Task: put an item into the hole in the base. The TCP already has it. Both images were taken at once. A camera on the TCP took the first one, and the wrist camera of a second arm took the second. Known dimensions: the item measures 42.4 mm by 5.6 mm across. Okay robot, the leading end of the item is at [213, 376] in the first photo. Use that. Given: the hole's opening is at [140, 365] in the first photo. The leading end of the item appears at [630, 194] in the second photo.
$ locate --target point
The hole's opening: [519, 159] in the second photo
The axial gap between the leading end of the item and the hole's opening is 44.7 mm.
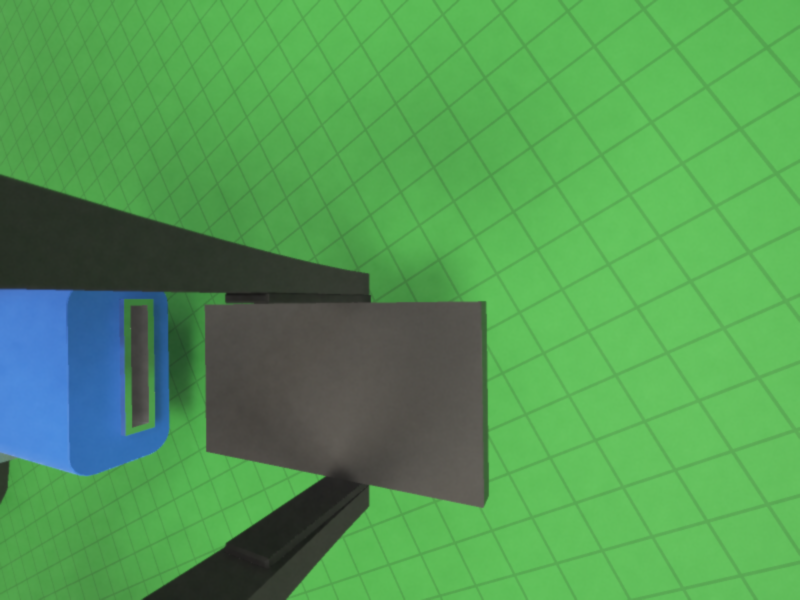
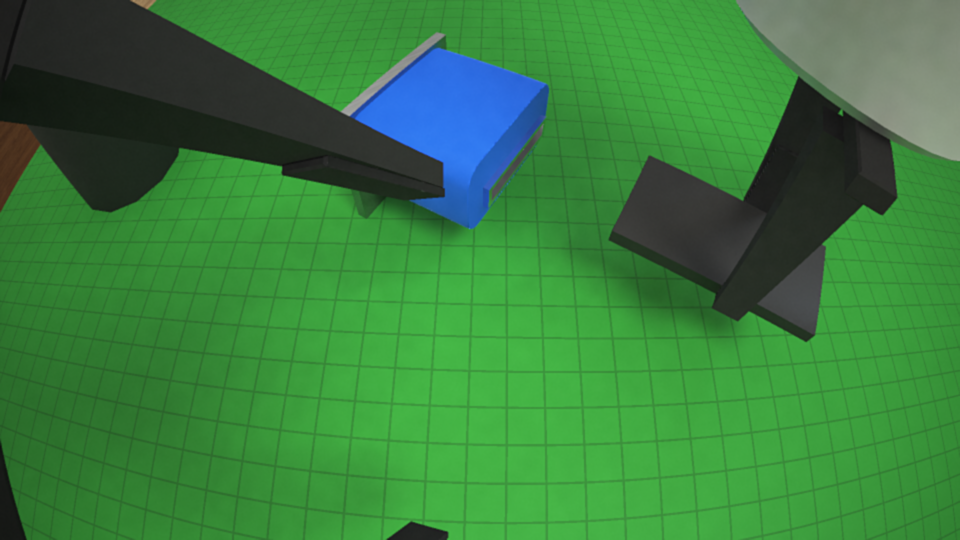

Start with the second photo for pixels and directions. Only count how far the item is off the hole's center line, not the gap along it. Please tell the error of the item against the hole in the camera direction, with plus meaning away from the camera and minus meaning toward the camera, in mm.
-5 mm
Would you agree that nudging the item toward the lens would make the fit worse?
Yes
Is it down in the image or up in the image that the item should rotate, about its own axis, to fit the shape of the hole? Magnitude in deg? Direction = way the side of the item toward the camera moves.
Down, 0.3°
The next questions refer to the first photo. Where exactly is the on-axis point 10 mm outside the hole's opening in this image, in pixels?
[158, 366]
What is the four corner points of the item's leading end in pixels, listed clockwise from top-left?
[204, 304], [220, 304], [221, 445], [205, 451]
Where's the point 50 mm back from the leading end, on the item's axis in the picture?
[360, 390]
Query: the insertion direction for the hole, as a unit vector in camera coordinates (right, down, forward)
[-0.91, 0.01, 0.41]
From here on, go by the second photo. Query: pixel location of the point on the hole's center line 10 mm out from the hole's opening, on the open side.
[542, 169]
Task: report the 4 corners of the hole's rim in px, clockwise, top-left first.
[543, 123], [541, 134], [491, 201], [492, 190]
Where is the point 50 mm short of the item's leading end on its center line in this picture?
[752, 255]
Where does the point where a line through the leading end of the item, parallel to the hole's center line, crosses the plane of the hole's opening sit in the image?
[520, 146]
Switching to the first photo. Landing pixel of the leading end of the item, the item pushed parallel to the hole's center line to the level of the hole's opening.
[118, 367]
